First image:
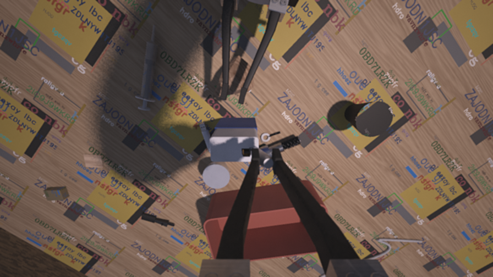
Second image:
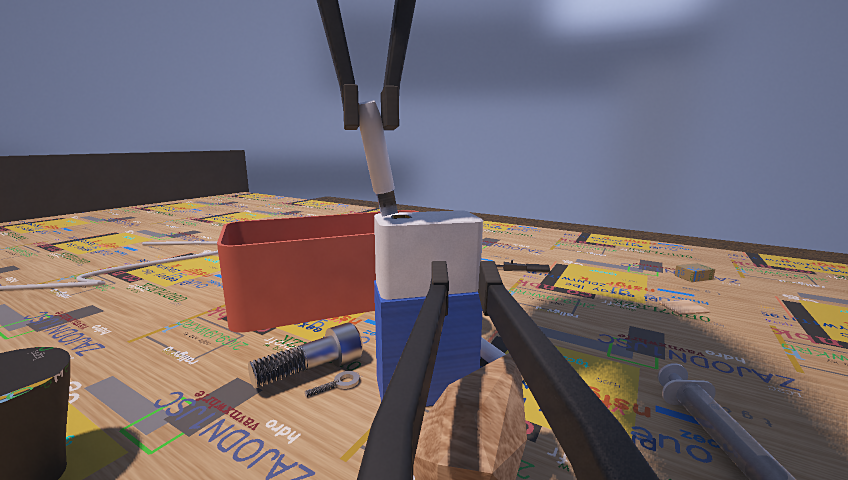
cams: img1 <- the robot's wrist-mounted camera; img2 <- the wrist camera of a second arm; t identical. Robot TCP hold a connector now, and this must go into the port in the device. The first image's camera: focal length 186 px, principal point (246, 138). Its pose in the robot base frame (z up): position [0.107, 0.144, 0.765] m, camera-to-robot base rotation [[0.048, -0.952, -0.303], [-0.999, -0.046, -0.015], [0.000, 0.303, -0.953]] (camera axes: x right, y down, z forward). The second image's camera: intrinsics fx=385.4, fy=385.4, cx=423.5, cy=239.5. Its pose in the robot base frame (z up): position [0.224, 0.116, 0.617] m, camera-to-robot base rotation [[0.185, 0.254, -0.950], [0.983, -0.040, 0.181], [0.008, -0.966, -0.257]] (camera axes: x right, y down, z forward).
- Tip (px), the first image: (253, 150)
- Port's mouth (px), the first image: (246, 152)
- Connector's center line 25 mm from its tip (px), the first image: (259, 155)
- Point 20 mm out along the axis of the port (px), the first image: (246, 160)
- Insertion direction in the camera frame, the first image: [0.00, -0.30, 0.95]
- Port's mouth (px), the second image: (400, 216)
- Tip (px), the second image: (388, 212)
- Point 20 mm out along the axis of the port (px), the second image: (400, 177)
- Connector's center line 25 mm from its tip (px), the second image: (378, 163)
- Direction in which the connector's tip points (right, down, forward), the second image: [0.15, 0.88, 0.45]
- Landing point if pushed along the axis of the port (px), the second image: (388, 218)
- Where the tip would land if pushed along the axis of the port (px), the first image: (252, 149)
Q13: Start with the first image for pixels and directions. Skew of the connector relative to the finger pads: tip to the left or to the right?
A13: Left
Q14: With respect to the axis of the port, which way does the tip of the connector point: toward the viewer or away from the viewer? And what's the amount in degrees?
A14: 9° away
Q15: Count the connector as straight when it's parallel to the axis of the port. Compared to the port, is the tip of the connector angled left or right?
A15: Left.
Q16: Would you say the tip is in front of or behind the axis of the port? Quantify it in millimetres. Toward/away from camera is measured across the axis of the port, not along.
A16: 4 mm in front
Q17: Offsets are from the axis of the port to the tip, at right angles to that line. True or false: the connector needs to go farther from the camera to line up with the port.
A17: True
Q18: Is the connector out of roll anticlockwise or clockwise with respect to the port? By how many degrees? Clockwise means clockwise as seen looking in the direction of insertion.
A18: Unclear from this view: somewhere between 7° clockwise and 27° anticlockwise. A closer look or another angle would help.
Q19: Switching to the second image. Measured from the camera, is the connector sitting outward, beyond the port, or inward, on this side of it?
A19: Inward
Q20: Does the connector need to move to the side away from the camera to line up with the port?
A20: Yes
